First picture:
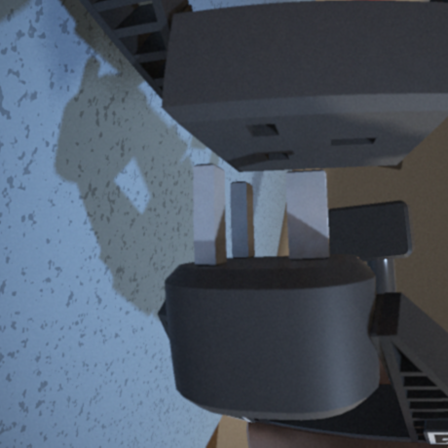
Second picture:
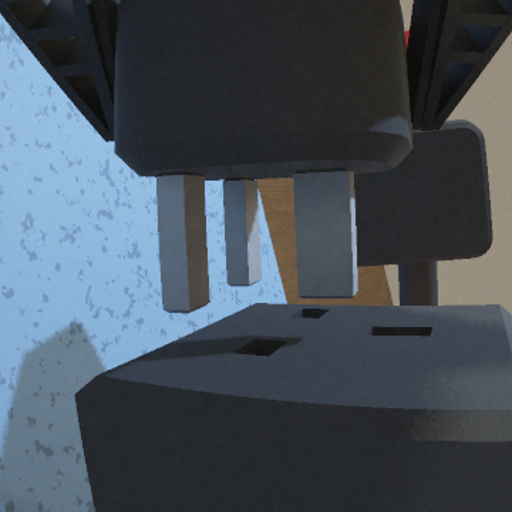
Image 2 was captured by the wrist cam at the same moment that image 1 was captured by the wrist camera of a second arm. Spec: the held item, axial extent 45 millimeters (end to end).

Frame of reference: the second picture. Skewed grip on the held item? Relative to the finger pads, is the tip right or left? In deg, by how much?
0 deg
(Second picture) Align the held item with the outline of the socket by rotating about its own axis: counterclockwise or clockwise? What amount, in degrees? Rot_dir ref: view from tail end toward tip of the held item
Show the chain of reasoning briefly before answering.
Across its tip, its midline runs from (207, 294) to (356, 296)
Matched to the socket, that would run from (210, 294) to (355, 297)
So it's rolled about 4° counterclockwise
Answer: Clockwise, 4 deg
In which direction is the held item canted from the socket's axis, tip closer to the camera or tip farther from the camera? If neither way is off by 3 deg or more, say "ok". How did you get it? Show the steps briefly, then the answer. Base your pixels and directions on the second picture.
Tip at (278, 296)
30 mm back along its center line: (270, 93)
If it were straight, that would be at (271, 93)
The difference has a component of 0.0 px farther from the camera
At about 1.45 px/mm, that's 0.0 / 1.45 = 0.0 mm
Its tail end leans asin(0.0 / 30) = 0° that way
Answer: ok
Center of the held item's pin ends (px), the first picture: (270, 173)
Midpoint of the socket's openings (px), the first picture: (317, 143)
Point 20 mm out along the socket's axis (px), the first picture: (321, 241)
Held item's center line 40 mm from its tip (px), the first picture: (280, 360)
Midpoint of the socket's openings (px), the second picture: (349, 330)
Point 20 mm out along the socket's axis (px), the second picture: (345, 194)
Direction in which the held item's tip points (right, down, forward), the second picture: [0.04, 1.00, -0.01]
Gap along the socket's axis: 5.4 mm
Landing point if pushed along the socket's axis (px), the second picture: (280, 331)
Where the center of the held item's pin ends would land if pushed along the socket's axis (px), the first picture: (270, 148)
